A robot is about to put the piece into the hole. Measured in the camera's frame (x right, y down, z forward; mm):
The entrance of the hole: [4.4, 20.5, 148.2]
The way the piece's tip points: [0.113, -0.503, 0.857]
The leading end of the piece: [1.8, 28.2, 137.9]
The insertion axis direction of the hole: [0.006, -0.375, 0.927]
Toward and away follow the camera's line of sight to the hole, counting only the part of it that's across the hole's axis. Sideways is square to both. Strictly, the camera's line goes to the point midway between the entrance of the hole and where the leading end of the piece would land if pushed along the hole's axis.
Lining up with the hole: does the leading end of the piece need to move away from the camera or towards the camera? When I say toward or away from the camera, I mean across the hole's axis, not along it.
Towards
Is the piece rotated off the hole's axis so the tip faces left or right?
Right
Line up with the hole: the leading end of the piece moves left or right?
Right
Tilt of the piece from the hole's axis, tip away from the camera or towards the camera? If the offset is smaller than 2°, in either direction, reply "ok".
Towards
